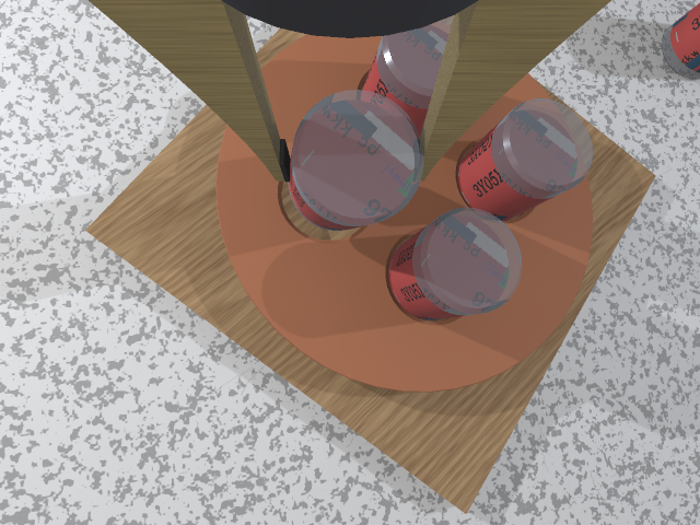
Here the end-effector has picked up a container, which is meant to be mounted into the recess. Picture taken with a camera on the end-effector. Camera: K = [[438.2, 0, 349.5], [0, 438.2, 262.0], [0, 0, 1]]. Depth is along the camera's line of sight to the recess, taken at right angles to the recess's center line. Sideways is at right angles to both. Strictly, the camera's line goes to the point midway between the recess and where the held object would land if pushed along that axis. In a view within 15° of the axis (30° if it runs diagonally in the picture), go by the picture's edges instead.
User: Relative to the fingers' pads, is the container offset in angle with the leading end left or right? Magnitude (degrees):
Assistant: Left, 9°

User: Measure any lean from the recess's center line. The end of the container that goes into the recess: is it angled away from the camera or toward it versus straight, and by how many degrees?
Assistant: Away from the camera, 12°

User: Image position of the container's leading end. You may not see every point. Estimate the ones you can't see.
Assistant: (336, 183)

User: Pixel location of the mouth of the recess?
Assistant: (328, 194)

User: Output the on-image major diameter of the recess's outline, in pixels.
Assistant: 93 px

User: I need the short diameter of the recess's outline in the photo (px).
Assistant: 86 px

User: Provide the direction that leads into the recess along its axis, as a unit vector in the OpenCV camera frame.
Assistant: [-0.18, 0.18, 0.97]

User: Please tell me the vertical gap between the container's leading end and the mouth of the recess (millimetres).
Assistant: 15.8 mm

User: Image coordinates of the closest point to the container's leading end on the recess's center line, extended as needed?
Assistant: (333, 182)

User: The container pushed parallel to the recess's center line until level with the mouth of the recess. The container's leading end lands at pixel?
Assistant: (331, 194)
